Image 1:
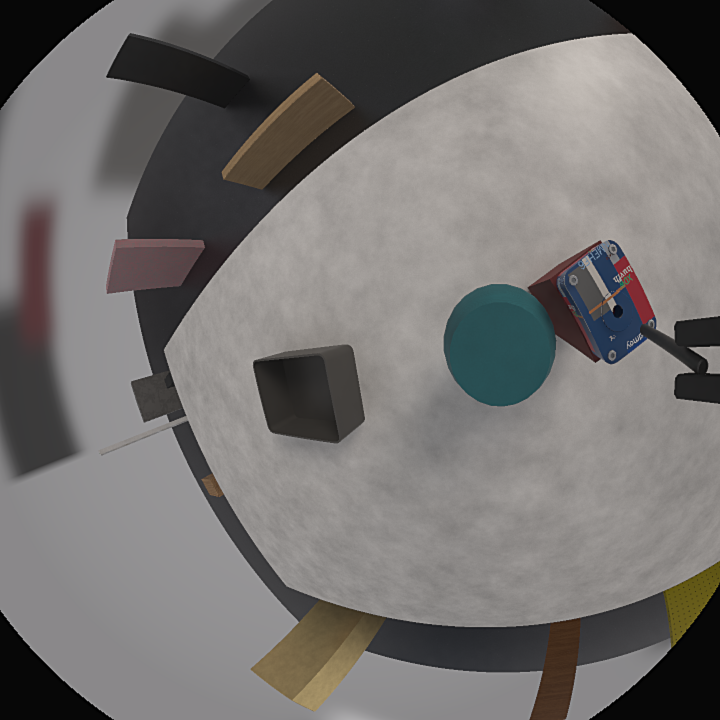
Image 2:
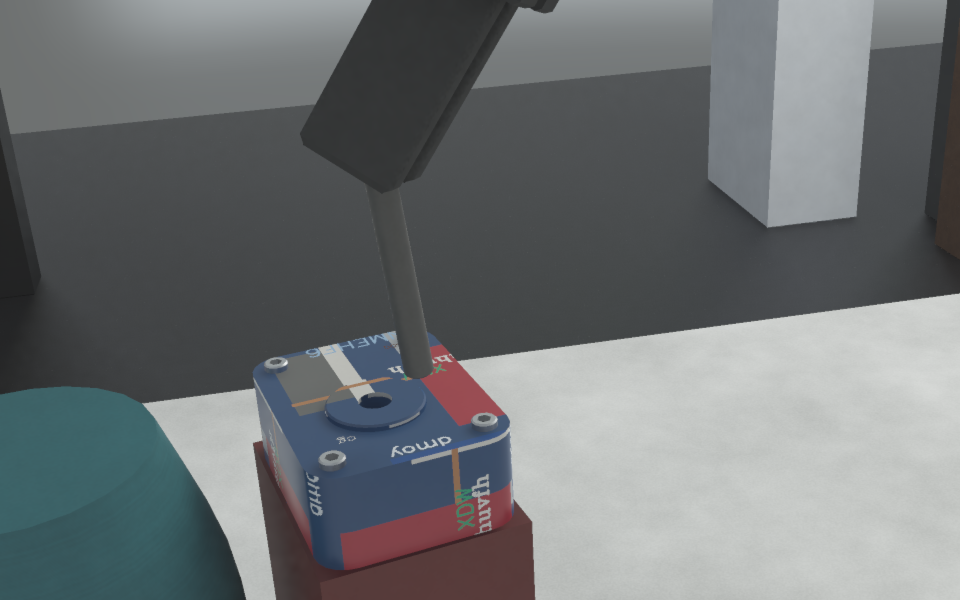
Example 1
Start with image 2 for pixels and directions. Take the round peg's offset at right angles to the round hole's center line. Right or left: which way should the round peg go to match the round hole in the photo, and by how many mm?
Left, 9.2 mm
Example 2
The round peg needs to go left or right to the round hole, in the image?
Left
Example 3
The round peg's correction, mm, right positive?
-9.2 mm
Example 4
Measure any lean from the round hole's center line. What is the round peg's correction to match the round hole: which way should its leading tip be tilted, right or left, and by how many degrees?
Left, 5.9 degrees
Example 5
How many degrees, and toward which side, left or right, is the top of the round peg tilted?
5.9 degrees, left
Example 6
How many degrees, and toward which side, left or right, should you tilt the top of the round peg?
5.9 degrees, right
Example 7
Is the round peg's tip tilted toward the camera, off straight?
No.
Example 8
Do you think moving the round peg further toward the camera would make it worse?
Yes
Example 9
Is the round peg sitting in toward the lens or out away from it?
in
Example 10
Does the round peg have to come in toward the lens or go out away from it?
out
